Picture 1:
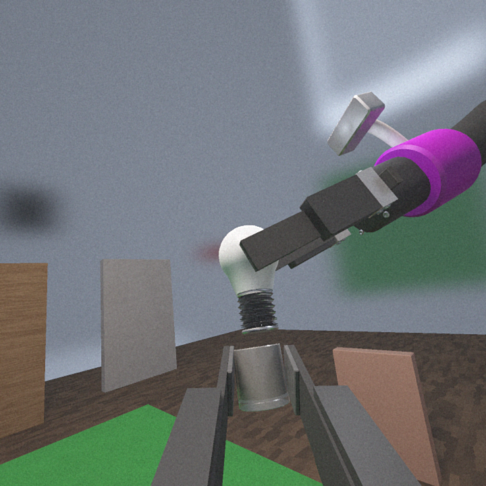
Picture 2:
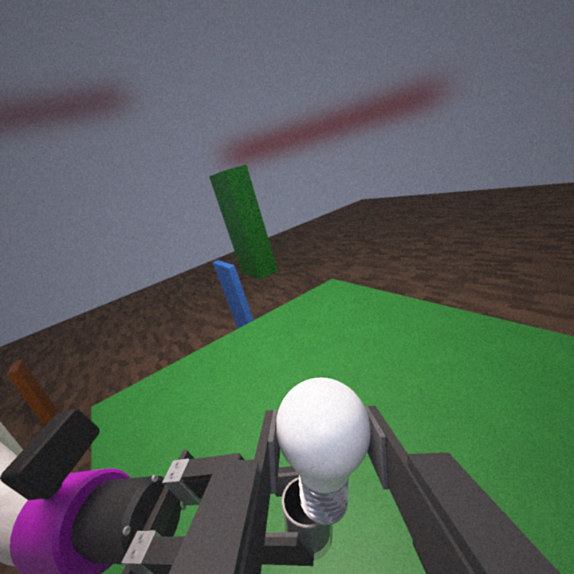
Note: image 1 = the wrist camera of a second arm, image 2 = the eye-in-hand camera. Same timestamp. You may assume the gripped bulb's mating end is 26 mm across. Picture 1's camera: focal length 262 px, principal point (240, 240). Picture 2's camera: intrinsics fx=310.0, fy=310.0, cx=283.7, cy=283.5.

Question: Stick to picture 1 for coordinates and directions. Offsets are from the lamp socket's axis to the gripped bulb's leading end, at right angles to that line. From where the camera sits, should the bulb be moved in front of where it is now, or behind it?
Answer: in front

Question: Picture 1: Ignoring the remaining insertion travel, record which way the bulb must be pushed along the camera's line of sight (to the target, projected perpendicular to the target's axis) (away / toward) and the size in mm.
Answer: Toward, 10.8 mm

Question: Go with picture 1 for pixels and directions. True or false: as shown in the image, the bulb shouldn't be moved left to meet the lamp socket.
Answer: False
